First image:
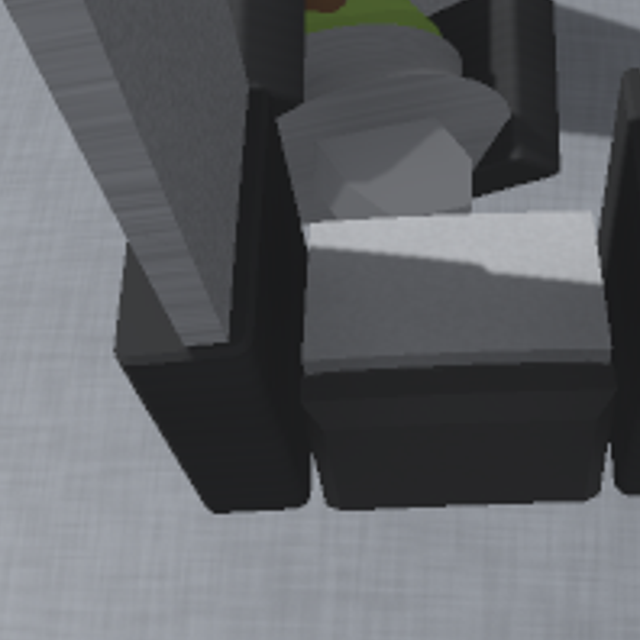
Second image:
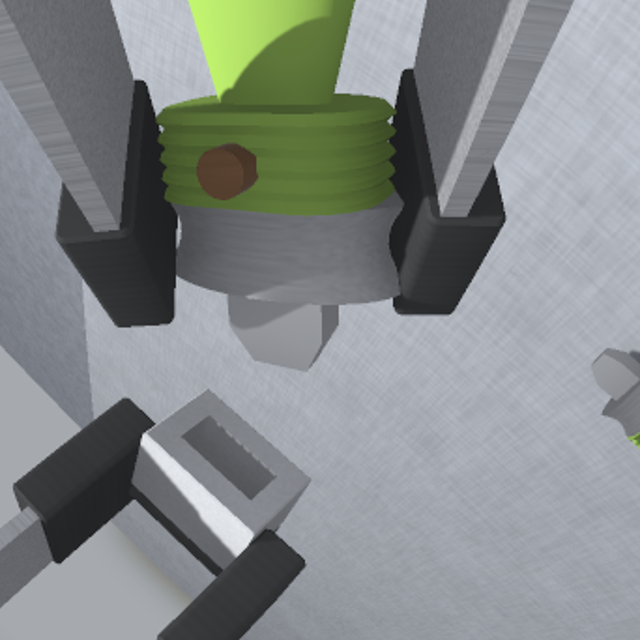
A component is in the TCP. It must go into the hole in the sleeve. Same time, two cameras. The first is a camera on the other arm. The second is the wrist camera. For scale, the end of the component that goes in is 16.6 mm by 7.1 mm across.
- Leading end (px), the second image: (285, 360)
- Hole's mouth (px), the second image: (229, 456)
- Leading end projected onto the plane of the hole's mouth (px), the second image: (256, 419)
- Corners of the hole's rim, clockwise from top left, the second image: (180, 436), (209, 415), (277, 476), (250, 500)
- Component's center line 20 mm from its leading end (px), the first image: (363, 136)
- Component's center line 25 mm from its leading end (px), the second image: (279, 220)
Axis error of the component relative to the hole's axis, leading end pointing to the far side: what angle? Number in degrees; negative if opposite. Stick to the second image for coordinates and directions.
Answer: -11
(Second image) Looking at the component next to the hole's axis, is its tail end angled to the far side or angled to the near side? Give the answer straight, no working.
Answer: Far side
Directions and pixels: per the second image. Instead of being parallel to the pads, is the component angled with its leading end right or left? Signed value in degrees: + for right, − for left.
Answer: 0
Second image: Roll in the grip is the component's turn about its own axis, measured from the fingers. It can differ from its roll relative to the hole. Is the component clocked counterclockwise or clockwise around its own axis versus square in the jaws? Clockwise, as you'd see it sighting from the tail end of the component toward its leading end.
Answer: Clockwise
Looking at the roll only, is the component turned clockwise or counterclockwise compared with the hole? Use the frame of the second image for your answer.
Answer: Counterclockwise
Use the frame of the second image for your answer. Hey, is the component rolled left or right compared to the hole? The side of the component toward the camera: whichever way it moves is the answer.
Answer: Right
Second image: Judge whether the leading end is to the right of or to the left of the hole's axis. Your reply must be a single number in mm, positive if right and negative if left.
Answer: 1.7
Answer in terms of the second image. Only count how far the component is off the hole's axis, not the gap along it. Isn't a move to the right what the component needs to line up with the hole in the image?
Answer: No
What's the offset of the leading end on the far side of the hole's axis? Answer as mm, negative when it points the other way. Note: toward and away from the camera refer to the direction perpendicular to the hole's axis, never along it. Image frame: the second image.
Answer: 10.6
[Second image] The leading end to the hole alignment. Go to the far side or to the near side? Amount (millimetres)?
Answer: 10.6 mm to the near side
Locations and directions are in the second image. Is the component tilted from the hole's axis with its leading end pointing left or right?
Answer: Right
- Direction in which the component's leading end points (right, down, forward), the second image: [0.04, 0.80, 0.60]
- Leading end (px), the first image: (433, 226)
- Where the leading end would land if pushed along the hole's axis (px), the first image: (436, 336)
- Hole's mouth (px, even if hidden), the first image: (453, 272)
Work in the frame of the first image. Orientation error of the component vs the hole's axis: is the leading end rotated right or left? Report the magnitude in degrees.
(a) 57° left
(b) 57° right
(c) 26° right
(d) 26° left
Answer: c
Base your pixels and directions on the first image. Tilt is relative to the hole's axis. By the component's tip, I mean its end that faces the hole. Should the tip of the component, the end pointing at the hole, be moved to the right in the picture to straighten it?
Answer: No
